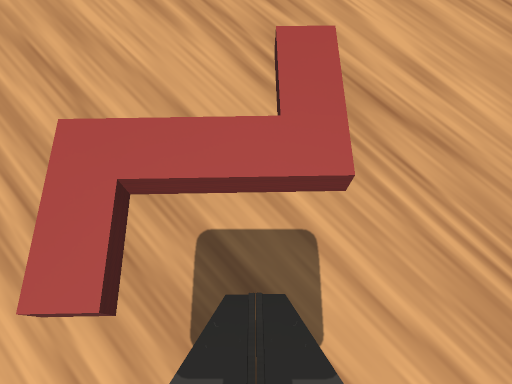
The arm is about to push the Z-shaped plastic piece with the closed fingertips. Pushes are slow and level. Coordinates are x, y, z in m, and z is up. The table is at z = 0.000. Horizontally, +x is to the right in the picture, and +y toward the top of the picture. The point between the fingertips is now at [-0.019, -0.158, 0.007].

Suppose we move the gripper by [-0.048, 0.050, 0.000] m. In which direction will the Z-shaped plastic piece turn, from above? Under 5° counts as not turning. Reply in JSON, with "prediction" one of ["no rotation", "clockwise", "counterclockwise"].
{"prediction": "clockwise"}
